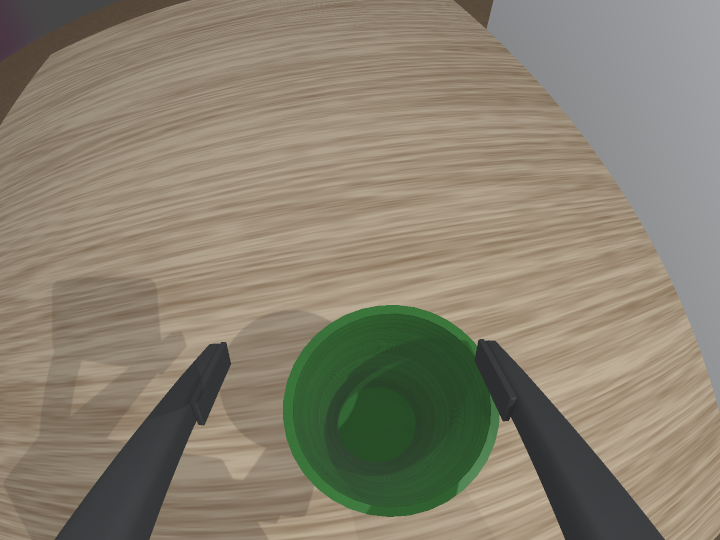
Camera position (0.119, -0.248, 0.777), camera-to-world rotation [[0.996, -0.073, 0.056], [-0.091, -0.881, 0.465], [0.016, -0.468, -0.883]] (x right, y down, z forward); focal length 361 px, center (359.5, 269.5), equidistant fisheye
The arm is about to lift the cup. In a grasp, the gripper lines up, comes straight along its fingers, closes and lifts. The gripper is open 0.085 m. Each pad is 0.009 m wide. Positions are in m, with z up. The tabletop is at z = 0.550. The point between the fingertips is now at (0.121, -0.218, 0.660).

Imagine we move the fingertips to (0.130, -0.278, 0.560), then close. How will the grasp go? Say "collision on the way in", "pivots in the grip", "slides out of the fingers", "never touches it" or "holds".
never touches it
